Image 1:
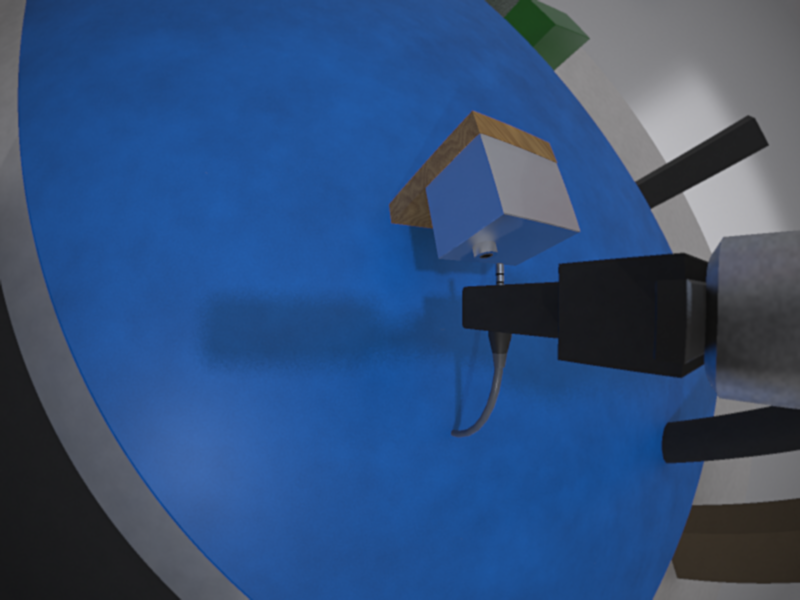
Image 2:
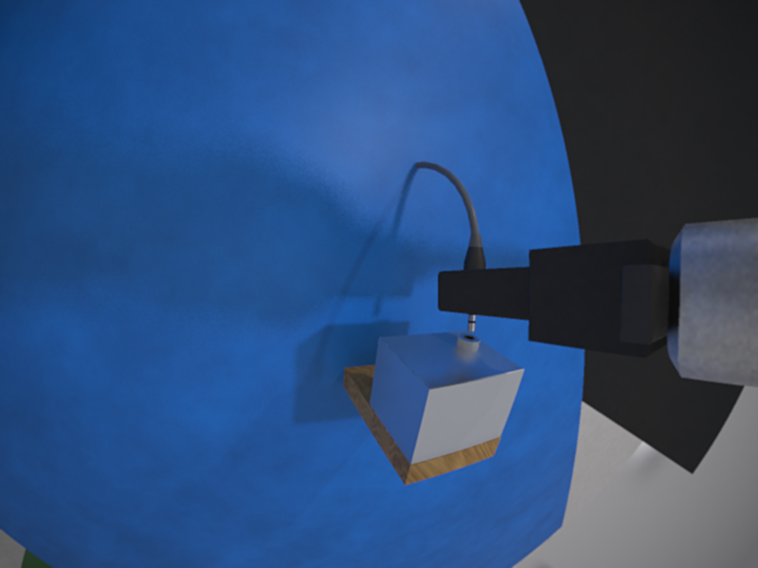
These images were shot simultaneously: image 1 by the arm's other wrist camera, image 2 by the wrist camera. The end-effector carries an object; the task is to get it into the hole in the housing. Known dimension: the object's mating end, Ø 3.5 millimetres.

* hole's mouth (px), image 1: [486, 255]
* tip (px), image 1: [499, 263]
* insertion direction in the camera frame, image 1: [-0.13, -0.96, 0.26]
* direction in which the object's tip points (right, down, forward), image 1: [0.01, -1.00, 0.05]
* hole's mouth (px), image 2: [469, 337]
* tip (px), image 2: [471, 332]
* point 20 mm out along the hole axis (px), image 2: [478, 296]
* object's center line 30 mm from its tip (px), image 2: [474, 264]
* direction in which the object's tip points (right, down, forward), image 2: [-0.04, 1.00, 0.02]
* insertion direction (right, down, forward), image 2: [-0.13, 0.96, 0.26]
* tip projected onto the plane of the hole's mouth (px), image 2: [468, 341]
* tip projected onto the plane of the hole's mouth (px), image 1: [497, 253]
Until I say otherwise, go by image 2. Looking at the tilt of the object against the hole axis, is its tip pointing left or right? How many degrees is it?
right, 9°
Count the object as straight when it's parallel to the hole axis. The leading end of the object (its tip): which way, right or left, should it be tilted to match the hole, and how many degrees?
Left, 9°
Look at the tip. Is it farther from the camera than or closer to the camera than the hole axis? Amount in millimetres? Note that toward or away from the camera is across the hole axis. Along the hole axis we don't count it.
closer, 4.9 mm
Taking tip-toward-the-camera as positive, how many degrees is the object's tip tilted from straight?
11 degrees
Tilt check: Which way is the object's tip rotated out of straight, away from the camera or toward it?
The tip is rotated 11° toward the camera.
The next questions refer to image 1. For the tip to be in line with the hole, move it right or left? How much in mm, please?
left, 4.9 mm
